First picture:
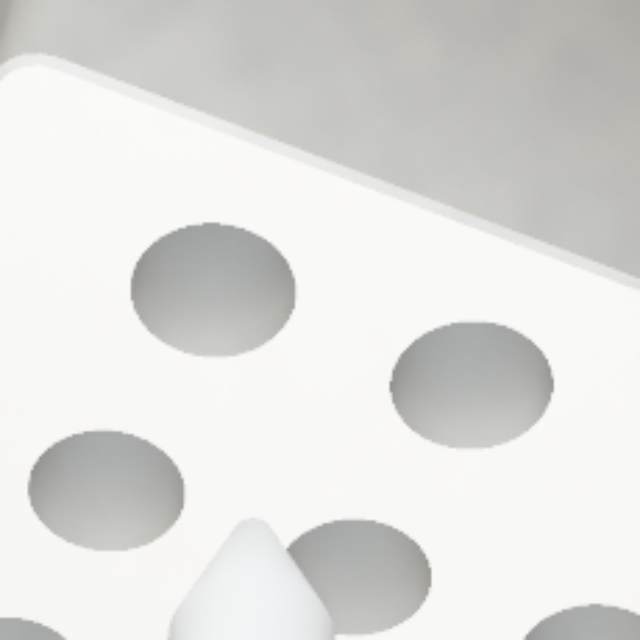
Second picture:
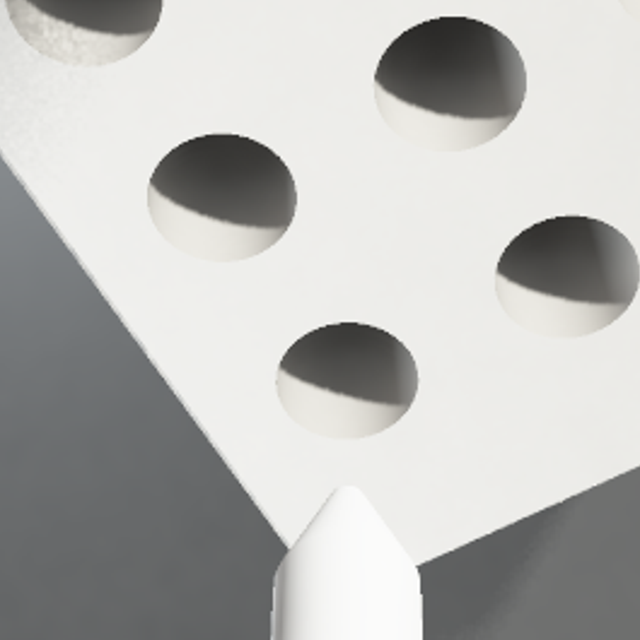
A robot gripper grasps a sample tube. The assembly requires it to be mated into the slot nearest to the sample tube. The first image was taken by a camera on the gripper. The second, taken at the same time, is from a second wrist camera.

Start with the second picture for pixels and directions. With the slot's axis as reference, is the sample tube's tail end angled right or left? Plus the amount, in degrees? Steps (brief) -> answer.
Leading end at (347, 499)
10 mm back along its center line: (347, 624)
If it were straight, that would be at (352, 622)
The difference has a component of 5.7 px left
At about 18.69 px/mm, that's 5.7 / 18.69 = 0.3 mm
Its tail end leans asin(0.3 / 10) = 2° that way, so its leading end points right
Final answer: left, 2 degrees

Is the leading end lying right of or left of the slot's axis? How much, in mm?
left, 0.4 mm

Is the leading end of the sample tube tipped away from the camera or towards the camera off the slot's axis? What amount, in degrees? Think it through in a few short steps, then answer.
Leading end at (347, 499)
10 mm back along its center line: (347, 624)
If it were straight, that would be at (352, 622)
The difference has a component of 1.4 px away from the camera
At about 14.36 px/mm, that's 1.4 / 14.36 = 0.1 mm
Its tail end leans asin(0.1 / 10) = 1° that way, so its leading end points towards the camera
Final answer: towards, 1 degree

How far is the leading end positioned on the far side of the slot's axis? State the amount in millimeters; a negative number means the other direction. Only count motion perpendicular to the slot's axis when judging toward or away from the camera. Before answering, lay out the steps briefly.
The second picture: leading end at (347, 499), slot at (347, 381)
The first picture: leading end at (252, 533), slot at (213, 291)
Let g be the gap along the axis, d the offset away from the second picture's camera, and s the offset to the right in the second picture
s ≈ -0.4 mm
In the second picture it looks 6.7 mm out along the axis: 0.6 g + 0.8 d = 6.7
In the first picture it looks 12.0 mm out along the axis: 0.61 g - 0.58 d + 0.54 s = 12.0
Solving: g = 16.3 mm, d = -3.9 mm
Final answer: -3.9
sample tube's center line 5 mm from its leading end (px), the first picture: (251, 604)
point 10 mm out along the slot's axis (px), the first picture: (205, 407)
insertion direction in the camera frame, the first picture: [0.02, -0.44, 0.90]
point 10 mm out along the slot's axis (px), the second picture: (352, 479)
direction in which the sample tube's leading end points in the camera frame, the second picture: [0.00, -0.42, 0.91]
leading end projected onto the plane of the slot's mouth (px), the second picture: (339, 334)
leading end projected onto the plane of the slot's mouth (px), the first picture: (260, 330)

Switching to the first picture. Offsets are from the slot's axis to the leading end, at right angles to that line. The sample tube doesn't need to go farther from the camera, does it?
No, it doesn't.
